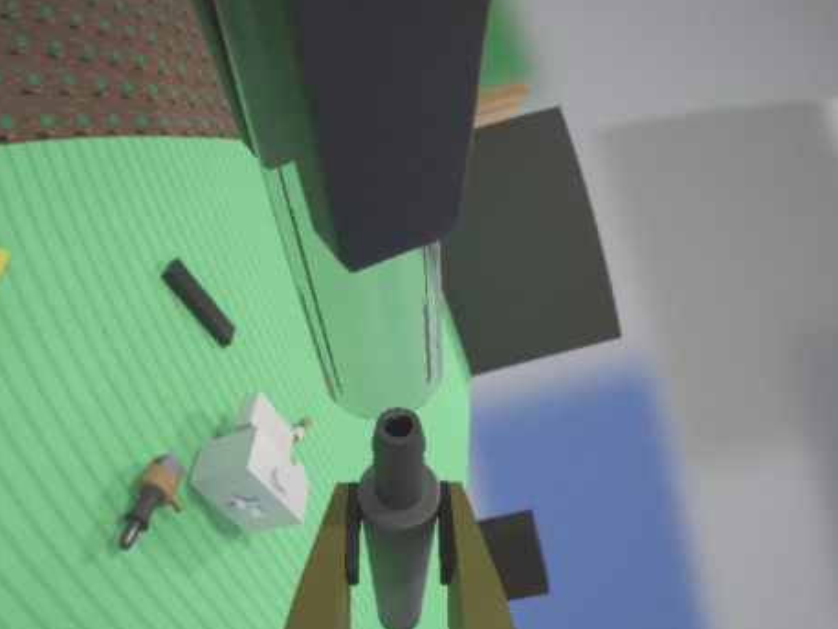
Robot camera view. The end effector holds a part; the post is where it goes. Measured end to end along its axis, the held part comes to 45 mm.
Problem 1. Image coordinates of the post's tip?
[398, 425]
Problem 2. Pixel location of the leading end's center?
[383, 372]
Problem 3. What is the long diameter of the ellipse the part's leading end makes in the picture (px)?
118 px
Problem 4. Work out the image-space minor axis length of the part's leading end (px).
89 px
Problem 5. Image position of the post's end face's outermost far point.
[398, 407]
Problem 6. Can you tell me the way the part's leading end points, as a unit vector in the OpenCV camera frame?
[0.09, 0.54, 0.84]
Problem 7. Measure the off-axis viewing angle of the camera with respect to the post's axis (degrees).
35.3°
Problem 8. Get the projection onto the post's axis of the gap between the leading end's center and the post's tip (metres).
0.027 m
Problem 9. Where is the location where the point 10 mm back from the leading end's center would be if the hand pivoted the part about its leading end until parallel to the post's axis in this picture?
[380, 298]
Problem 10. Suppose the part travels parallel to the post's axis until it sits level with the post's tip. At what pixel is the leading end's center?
[388, 493]
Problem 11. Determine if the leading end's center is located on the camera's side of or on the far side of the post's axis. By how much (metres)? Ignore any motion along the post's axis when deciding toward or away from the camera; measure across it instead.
Camera's side, 0.012 m
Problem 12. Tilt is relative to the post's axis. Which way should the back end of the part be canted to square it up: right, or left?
It should be canted right.
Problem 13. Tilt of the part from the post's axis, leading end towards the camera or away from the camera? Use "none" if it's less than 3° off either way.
none
